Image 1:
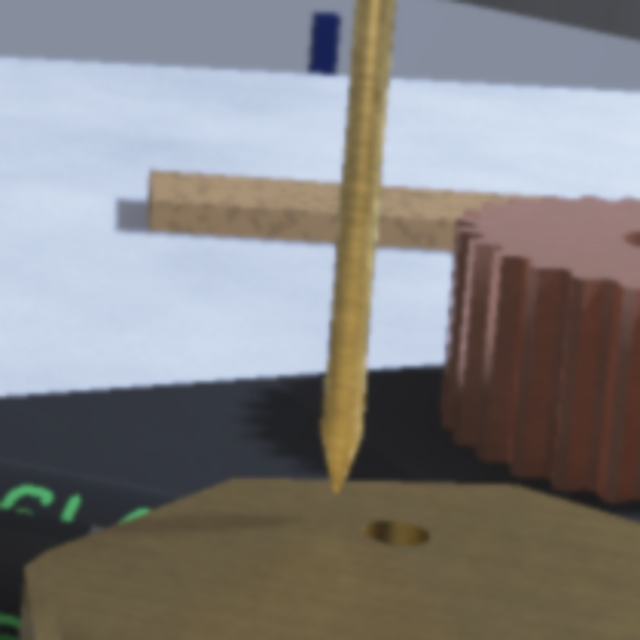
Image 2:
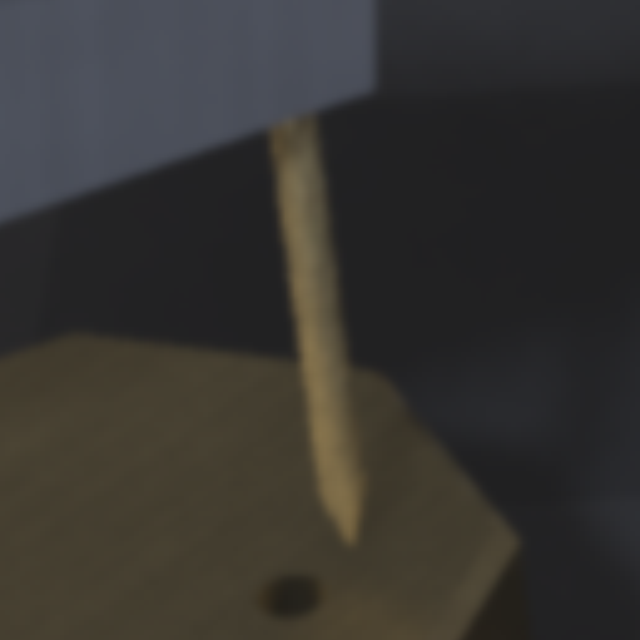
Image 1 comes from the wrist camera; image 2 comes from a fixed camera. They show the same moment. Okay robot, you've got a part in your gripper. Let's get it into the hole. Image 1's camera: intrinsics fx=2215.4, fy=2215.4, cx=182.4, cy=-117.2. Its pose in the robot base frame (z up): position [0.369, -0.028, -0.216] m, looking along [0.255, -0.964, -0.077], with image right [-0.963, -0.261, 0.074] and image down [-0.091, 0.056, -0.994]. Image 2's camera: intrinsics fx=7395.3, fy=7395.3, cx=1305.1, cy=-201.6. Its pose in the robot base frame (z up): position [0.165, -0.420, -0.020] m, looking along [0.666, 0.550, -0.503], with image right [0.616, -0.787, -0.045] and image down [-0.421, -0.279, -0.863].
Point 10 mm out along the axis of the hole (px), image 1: [410, 373]
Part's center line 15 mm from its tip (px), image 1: [355, 254]
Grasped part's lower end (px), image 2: [350, 542]
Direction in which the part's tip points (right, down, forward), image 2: [0.05, 0.86, 0.50]
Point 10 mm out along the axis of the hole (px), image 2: [271, 449]
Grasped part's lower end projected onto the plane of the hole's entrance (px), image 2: [353, 565]
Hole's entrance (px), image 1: [396, 533]

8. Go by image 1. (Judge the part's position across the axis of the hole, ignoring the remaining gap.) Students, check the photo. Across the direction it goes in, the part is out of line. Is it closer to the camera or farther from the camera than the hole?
Farther
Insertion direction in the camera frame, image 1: [-0.07, 0.99, 0.08]
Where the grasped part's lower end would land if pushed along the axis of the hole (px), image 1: [334, 517]
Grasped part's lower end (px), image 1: [336, 492]

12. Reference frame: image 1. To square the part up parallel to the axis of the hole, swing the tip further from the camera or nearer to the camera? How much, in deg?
0°

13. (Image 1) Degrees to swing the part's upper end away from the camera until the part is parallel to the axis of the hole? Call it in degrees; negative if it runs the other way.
0
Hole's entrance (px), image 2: [292, 596]

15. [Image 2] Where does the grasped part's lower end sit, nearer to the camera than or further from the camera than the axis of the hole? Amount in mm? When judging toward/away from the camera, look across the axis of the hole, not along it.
2 mm further
